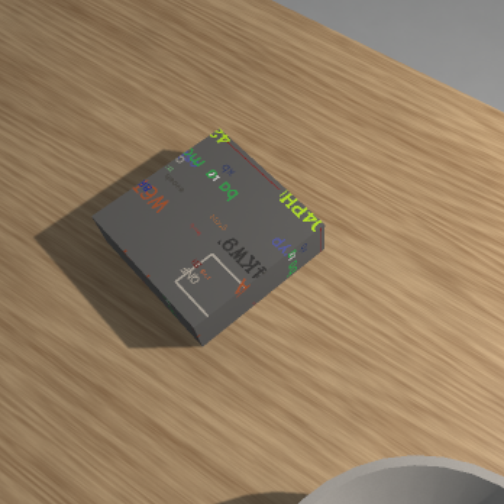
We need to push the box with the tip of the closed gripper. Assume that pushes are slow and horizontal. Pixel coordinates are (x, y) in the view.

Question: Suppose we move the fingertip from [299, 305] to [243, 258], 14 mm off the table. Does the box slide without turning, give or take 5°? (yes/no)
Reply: yes
